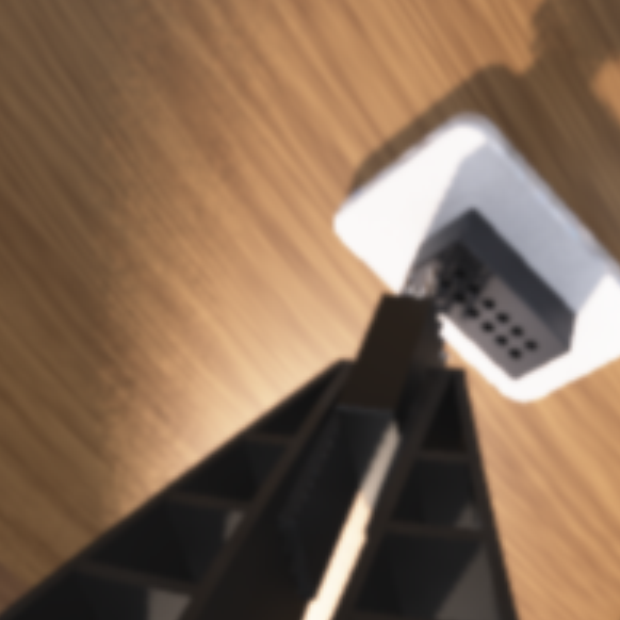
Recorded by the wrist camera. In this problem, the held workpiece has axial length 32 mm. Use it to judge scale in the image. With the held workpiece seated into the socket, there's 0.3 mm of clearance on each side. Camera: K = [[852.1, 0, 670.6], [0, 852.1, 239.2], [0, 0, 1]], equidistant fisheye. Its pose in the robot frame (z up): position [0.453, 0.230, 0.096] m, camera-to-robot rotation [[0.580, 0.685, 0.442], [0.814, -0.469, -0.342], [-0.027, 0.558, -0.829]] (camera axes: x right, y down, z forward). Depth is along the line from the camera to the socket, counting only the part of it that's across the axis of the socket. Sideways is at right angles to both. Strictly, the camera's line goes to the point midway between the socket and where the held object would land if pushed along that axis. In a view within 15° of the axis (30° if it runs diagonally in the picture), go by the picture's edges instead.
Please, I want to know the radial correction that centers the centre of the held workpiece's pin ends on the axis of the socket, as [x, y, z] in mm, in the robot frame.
[7.4, 5.6, 0.0]

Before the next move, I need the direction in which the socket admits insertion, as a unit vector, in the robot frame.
[0.00, 0.00, -1.00]

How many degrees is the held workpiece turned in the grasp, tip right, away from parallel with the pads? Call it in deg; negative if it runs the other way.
+0.9

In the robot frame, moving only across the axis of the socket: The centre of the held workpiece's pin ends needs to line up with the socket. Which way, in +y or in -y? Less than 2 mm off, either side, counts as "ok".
+y

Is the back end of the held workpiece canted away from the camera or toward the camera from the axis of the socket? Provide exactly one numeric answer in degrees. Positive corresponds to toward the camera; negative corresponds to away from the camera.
-0.8

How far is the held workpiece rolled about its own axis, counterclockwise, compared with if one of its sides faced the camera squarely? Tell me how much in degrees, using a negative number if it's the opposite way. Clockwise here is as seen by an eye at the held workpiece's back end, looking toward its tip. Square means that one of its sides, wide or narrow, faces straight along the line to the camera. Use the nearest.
+21.0

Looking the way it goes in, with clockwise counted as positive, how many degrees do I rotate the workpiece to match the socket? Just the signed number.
-39.1

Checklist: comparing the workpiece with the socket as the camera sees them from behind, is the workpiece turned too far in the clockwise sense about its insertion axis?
Yes

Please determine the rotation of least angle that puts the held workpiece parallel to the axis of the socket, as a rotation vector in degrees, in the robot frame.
[0, -2, 0]

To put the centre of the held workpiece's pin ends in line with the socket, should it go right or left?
Right

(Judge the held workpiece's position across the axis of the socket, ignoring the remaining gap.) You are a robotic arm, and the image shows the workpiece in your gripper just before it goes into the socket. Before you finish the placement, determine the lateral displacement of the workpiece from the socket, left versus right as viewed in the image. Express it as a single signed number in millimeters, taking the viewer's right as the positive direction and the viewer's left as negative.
-9.2 mm

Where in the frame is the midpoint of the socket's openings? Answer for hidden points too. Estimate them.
(488, 315)

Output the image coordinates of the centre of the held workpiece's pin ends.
(429, 313)

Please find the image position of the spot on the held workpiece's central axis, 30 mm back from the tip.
(382, 455)

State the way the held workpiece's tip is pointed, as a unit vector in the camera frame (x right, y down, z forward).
[0.01, -0.58, 0.82]

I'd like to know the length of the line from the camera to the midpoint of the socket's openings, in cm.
14.1 cm

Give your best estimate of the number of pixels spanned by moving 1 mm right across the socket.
6.1

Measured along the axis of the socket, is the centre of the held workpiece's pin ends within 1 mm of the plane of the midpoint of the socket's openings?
No

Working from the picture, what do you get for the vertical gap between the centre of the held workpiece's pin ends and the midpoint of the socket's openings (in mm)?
3.4 mm

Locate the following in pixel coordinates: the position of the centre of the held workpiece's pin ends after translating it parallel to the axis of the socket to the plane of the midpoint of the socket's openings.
(434, 301)

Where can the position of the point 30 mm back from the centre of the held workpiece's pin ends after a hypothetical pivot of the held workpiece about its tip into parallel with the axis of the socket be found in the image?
(377, 452)

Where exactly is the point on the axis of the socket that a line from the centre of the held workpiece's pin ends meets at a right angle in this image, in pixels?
(484, 328)

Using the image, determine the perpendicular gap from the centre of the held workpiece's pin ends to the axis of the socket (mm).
9.2 mm
